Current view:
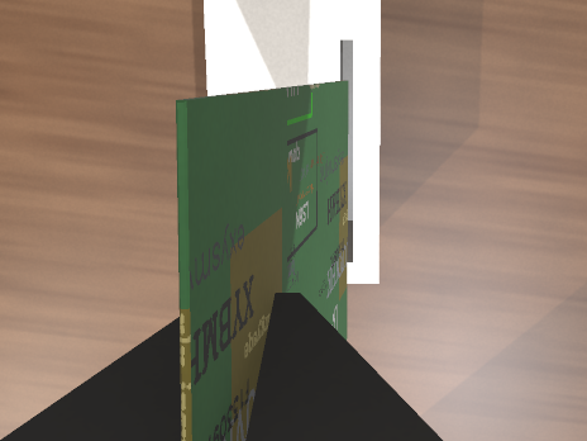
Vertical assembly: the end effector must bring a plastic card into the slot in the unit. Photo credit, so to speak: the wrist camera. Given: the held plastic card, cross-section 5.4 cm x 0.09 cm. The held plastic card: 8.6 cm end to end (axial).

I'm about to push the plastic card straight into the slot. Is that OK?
No. Swing the plastic card's rear end 8° right and 6° down in the image, pivoting on its tip. Shift the plastic card 4 mm up in the image. Then guide it straight in.

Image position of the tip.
(345, 218)

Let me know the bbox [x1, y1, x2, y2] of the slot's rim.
[340, 40, 352, 262]

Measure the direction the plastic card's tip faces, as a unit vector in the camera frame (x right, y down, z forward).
[0.14, -0.10, 0.99]

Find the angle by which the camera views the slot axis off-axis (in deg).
13°

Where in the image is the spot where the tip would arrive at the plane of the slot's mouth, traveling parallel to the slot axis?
(347, 169)

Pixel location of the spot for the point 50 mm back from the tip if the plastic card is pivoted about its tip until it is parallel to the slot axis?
(340, 337)

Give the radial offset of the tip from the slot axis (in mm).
4 mm
